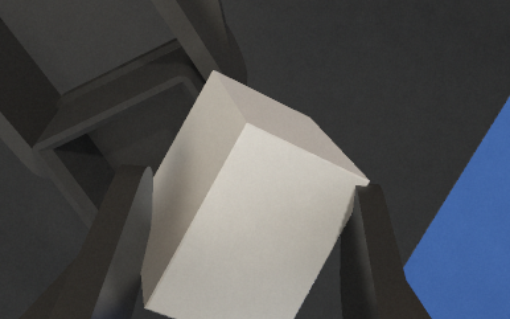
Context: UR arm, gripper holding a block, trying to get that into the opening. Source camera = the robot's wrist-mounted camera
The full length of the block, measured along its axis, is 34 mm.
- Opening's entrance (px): x=144, y=167
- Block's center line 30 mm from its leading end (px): x=255, y=230
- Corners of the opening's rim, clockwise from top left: x=49, y=154, x=179, y=92, x=238, y=181, x=111, y=236
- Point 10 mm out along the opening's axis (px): x=133, y=194
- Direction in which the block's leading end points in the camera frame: [-0.27, -0.15, 0.95]
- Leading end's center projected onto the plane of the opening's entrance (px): x=229, y=139
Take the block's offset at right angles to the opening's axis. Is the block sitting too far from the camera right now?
No
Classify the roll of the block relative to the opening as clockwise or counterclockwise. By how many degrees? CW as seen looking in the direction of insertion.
Counterclockwise, 31°
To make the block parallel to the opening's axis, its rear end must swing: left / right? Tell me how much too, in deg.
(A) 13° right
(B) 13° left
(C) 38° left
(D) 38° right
B
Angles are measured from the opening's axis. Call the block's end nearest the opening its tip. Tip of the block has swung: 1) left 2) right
1
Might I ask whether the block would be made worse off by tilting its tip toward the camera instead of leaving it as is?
No
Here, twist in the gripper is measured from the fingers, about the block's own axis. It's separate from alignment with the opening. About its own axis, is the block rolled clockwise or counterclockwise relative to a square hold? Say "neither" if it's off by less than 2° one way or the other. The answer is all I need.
Clockwise
